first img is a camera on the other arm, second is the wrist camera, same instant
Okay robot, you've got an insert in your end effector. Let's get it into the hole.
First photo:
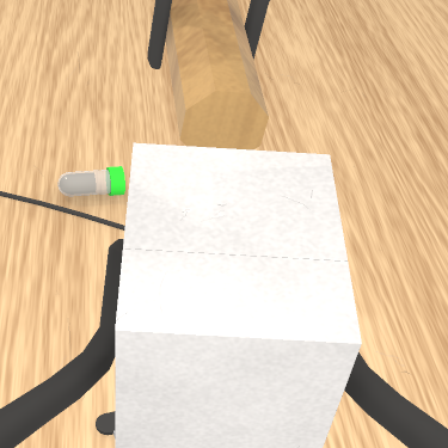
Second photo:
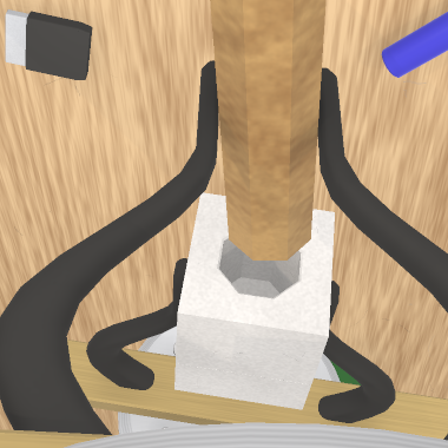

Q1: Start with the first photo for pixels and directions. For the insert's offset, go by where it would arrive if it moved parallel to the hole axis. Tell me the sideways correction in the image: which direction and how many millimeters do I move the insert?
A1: Left, 0.8 mm
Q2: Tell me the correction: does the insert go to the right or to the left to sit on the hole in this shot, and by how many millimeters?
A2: To the left, 0.8 millimeters
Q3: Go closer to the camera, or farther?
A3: Farther.
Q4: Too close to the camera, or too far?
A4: Too close.
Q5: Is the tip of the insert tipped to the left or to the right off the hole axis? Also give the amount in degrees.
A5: 6° right
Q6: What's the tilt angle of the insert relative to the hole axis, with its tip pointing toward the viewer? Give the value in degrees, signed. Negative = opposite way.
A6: -1
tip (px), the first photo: [224, 128]
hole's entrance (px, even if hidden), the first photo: [221, 222]
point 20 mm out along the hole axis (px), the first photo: [220, 147]
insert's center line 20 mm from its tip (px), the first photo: [210, 64]
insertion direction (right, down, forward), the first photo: [-0.03, 0.75, -0.66]
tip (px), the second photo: [269, 225]
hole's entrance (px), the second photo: [260, 259]
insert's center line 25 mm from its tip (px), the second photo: [268, 135]
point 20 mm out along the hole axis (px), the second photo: [271, 202]
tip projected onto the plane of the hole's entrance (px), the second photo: [259, 279]
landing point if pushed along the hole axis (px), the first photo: [226, 200]
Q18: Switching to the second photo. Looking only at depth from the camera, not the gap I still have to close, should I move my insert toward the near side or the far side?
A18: Toward the far side.
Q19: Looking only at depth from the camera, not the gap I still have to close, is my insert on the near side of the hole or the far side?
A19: It's on the near side.
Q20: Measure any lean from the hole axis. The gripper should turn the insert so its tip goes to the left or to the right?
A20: So the tip goes to the left.
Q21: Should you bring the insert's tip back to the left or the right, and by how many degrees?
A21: The left, 6°
